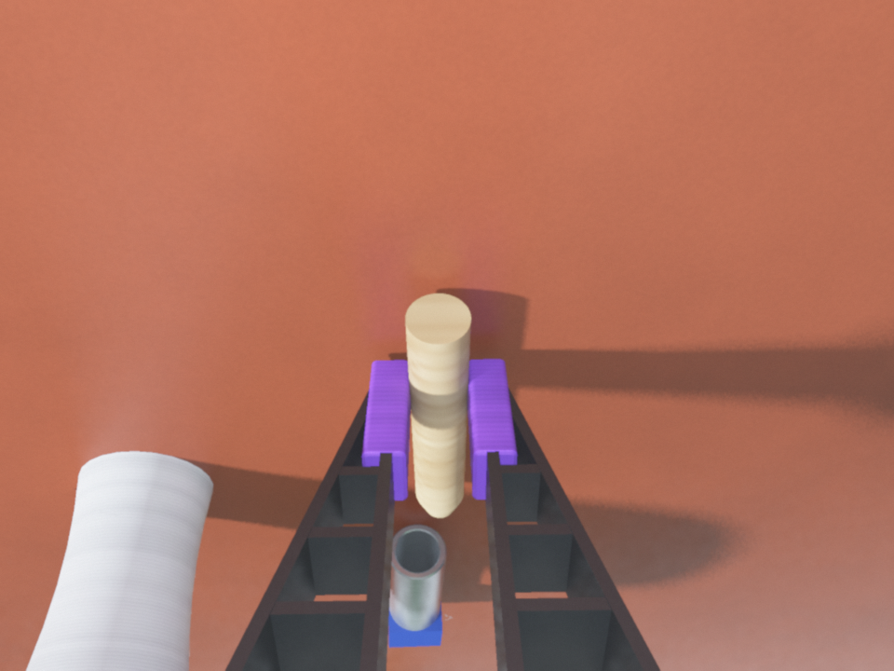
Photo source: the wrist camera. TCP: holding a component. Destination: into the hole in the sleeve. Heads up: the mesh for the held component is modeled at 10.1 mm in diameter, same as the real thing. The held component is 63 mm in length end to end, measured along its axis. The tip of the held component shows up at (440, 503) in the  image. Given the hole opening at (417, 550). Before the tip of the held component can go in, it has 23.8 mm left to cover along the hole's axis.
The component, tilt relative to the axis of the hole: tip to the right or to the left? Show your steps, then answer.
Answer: Tip at (440, 503)
50 mm back along its center line: (438, 368)
If it were straight, that would be at (452, 368)
The difference has a component of 13.7 px to the left
At about 5.99 px/mm, that's 13.7 / 5.99 = 2.3 mm
Its rear end leans asin(2.3 / 50) = 3° that way, so its tip points to the right
Answer: right

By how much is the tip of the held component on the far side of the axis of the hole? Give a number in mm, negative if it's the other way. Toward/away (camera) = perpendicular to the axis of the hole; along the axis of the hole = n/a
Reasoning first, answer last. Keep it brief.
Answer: Tip at (440, 503), hole at (417, 550)
Gap along the axis ≈ 23.8 mm
Pushed straight in, it lands at (436, 548)
Its miss has a component of 3.4 px further from the camera
Scale that way ≈ 4.0 px/mm
Offset = 3.4 / 4.0 = 0.8 mm
Answer: 0.8
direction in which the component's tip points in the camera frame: [0.00, 0.61, 0.79]
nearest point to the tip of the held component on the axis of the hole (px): (419, 505)
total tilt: 3°
